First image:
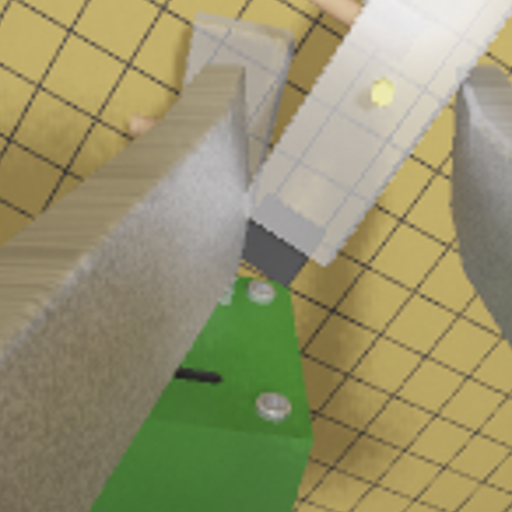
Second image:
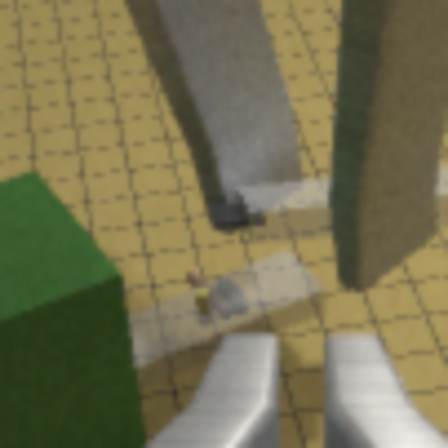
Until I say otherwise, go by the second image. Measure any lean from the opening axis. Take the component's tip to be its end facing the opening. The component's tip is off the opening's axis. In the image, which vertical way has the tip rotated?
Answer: Up
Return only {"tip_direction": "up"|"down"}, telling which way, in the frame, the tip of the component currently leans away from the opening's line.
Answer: {"tip_direction": "up"}
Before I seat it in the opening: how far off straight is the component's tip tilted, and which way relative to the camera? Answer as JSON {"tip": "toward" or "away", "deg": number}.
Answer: {"tip": "away", "deg": 14}
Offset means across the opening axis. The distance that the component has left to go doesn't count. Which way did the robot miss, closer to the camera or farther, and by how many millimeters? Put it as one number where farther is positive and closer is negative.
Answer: -8.1 mm
